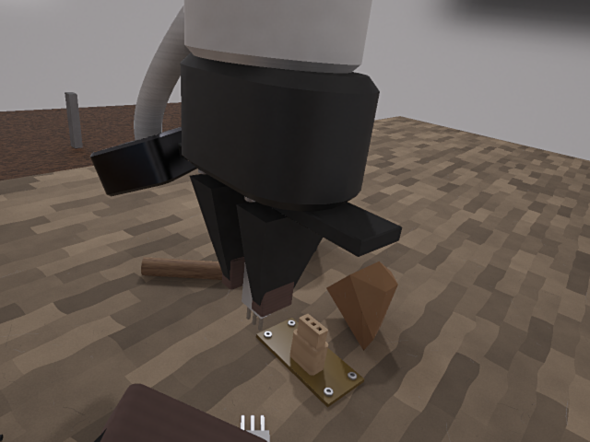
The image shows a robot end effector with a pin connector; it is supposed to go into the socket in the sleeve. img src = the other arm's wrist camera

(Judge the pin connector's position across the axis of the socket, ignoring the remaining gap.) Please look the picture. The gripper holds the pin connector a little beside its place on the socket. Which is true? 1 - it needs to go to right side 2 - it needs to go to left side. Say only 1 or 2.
1

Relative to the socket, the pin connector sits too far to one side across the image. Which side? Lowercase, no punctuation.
left

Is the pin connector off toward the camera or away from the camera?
toward the camera

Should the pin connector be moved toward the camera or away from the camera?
away from the camera

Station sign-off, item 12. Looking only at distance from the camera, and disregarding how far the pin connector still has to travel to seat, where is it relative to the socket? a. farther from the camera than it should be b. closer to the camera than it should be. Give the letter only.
b
